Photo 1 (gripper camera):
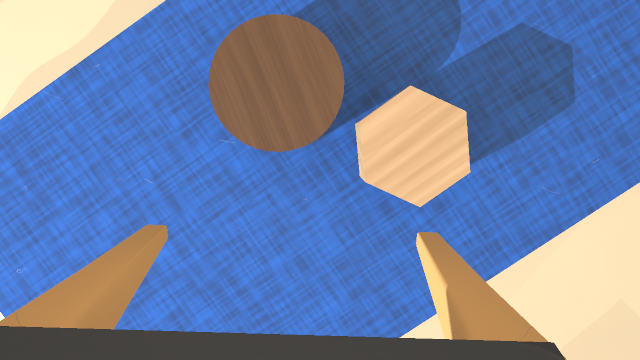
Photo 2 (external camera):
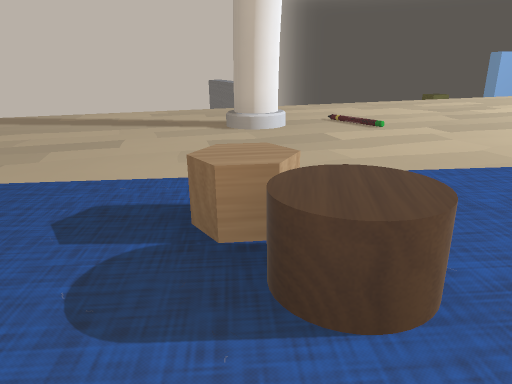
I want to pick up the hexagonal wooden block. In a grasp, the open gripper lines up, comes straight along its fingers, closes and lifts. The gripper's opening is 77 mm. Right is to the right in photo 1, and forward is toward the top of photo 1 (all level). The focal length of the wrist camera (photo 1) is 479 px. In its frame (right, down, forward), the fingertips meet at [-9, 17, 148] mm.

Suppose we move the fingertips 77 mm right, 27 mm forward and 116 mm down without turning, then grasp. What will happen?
A finger hits the hexagonal wooden block on the way in.

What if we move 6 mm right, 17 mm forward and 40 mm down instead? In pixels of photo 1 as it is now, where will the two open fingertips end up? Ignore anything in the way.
[216, 169] and [414, 174]

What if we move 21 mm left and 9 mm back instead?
[102, 261] and [349, 268]

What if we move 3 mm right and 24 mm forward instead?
[175, 153] and [428, 160]

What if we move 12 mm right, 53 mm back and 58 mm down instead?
[242, 325] and [417, 330]
